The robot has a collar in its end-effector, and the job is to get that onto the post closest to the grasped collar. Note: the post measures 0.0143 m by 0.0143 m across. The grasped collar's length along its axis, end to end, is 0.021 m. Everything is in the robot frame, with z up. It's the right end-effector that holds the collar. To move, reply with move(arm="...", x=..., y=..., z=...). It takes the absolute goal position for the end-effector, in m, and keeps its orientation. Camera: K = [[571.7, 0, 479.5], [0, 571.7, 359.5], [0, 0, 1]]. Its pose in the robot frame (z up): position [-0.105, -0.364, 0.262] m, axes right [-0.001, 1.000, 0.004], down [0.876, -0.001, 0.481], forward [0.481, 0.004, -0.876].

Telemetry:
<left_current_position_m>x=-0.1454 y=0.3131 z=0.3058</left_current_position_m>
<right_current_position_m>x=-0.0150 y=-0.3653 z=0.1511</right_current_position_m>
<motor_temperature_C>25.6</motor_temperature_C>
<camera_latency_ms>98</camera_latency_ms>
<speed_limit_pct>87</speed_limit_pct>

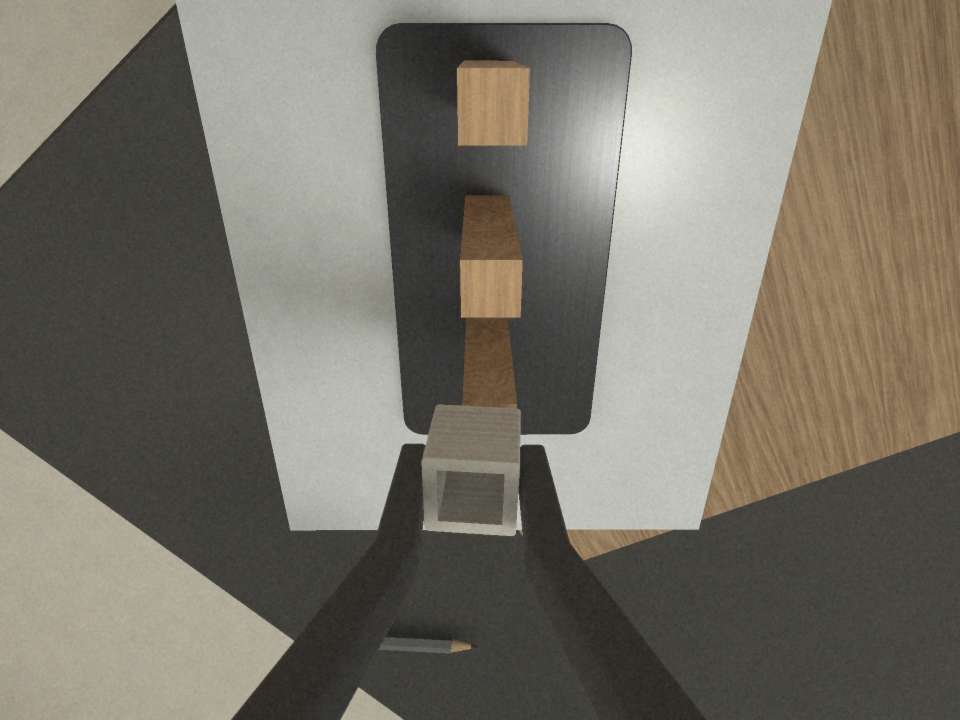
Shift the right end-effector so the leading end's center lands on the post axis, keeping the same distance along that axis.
move(arm="right", x=-0.0142, y=-0.3621, z=0.1511)
